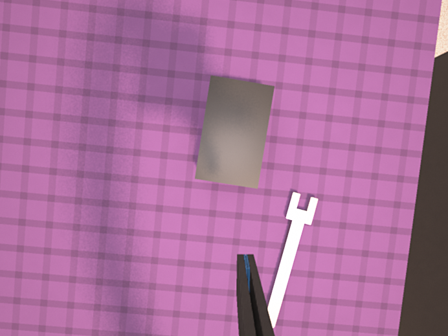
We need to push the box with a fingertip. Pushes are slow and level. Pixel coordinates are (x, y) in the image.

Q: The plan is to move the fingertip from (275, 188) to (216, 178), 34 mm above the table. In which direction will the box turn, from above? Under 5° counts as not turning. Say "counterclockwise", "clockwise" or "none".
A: clockwise
